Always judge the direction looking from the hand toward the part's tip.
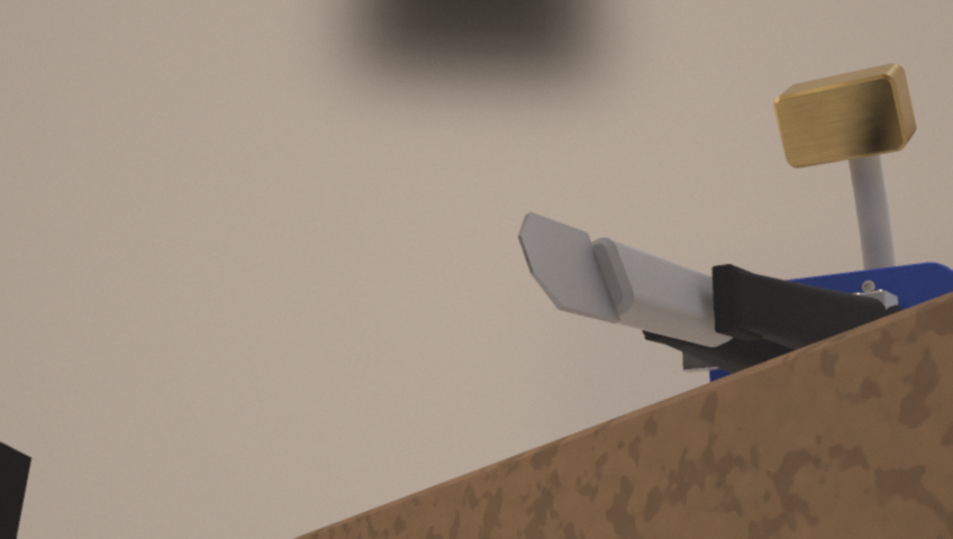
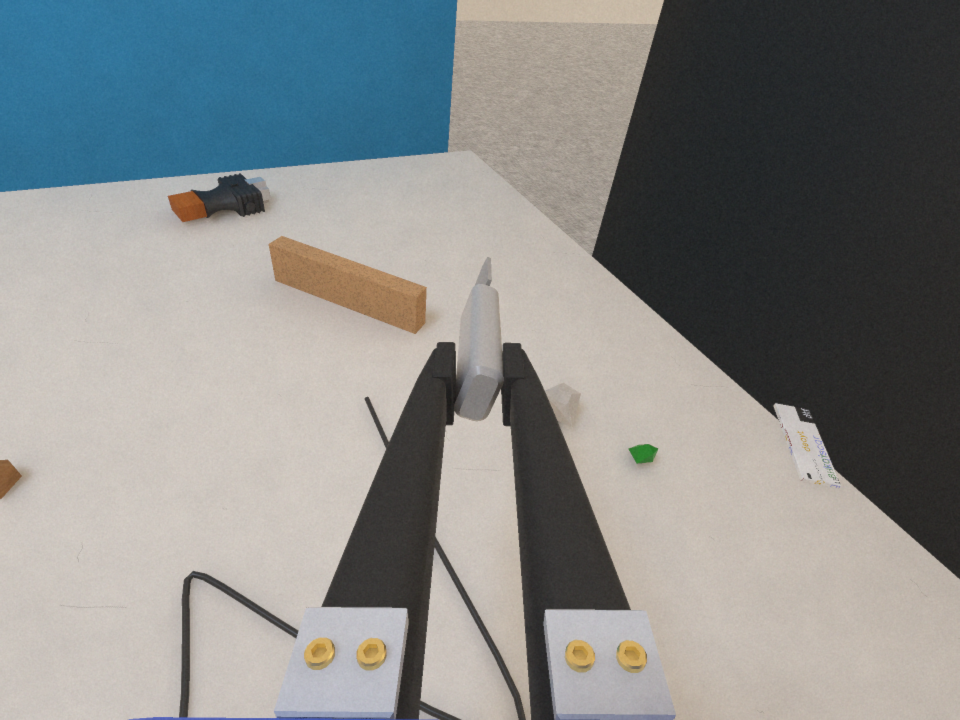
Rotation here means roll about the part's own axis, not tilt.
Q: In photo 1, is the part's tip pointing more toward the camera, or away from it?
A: toward
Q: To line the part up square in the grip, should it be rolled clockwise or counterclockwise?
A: counterclockwise
